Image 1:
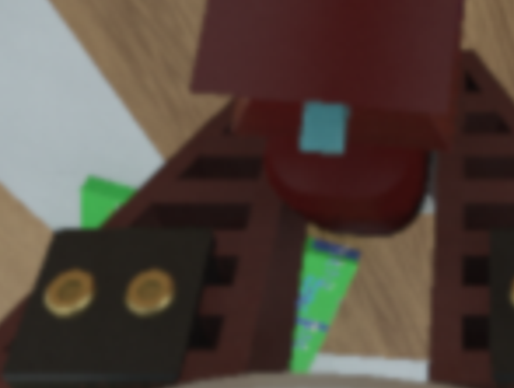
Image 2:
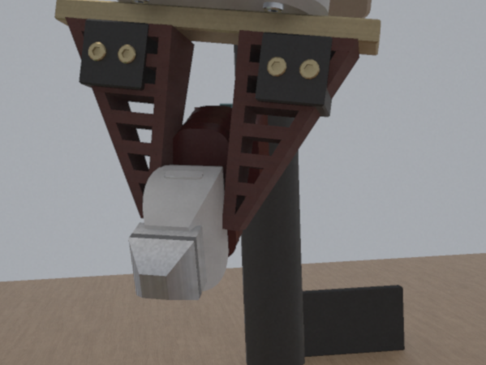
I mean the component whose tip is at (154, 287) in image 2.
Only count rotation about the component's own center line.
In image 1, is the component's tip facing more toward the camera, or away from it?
away

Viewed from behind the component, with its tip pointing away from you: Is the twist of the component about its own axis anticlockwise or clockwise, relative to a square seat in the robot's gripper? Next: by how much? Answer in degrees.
clockwise, 5 degrees

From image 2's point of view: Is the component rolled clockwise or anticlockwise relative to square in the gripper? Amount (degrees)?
anticlockwise, 5 degrees
